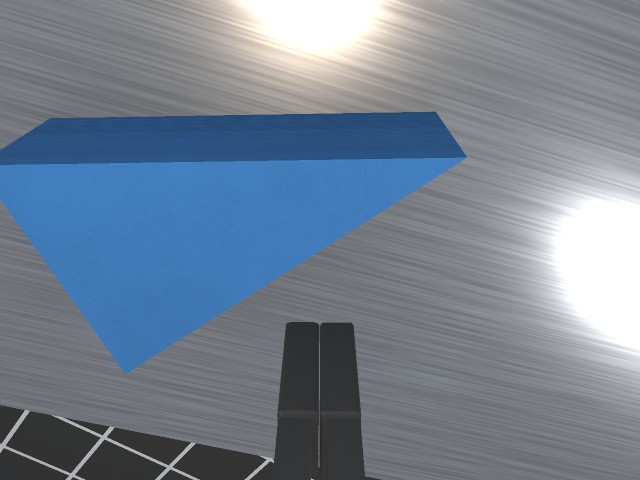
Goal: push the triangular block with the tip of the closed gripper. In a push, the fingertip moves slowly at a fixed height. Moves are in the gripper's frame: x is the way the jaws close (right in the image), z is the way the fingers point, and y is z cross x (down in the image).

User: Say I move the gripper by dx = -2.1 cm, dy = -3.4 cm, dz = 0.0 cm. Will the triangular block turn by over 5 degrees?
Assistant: Yes.
